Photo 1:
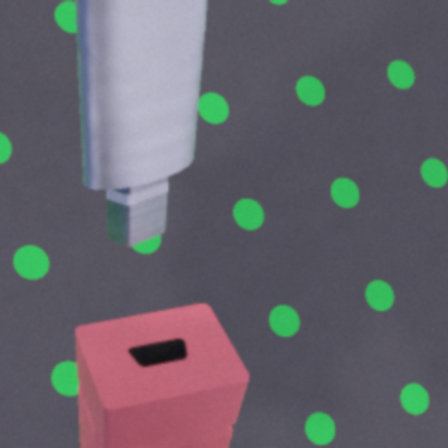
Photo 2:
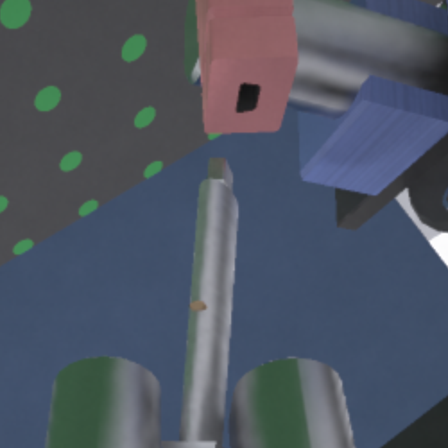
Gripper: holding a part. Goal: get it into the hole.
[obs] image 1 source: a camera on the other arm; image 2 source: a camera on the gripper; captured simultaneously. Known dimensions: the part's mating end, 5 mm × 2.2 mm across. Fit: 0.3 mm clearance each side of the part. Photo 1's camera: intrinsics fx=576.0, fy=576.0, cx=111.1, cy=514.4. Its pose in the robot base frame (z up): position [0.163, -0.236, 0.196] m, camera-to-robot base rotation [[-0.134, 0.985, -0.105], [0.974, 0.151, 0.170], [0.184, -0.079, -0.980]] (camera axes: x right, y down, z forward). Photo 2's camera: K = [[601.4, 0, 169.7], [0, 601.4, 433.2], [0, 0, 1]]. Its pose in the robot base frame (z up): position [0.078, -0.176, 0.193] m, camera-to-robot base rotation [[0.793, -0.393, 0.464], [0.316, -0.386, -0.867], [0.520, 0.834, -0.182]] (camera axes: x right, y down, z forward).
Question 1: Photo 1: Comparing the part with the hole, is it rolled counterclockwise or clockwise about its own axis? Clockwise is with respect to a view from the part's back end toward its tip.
Counterclockwise

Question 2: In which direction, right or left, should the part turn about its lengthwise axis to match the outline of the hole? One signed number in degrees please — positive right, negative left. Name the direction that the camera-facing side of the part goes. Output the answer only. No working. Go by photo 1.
-21

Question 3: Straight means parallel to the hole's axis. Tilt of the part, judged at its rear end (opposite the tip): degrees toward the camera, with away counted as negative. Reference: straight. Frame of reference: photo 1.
-7°

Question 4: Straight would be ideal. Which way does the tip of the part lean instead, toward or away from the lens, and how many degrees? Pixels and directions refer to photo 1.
Toward the lens, 7°

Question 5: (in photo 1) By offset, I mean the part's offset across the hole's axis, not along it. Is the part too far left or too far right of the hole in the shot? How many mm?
Left, 3 mm

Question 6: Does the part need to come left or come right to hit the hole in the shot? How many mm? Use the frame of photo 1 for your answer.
Right, 3 mm

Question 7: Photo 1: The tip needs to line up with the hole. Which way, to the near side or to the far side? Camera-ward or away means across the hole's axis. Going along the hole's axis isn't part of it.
Near side

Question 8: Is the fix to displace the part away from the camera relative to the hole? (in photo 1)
No
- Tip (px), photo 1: (138, 234)
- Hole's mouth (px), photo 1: (160, 352)
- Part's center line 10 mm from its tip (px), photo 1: (142, 88)
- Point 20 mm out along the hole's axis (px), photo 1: (188, 111)
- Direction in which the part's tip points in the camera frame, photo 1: [0.01, 0.63, 0.78]
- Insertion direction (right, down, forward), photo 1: [-0.02, 0.53, 0.85]
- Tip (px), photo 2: (221, 168)
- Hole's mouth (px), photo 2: (248, 98)
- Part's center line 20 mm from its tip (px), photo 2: (211, 308)
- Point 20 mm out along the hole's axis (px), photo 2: (259, 234)
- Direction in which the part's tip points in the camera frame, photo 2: [0.08, -0.98, 0.19]
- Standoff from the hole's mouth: 9 mm
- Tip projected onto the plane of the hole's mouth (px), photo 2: (217, 106)
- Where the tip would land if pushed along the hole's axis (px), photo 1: (133, 326)

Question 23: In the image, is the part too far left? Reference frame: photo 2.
Yes

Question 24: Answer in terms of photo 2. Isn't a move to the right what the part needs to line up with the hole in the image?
Yes
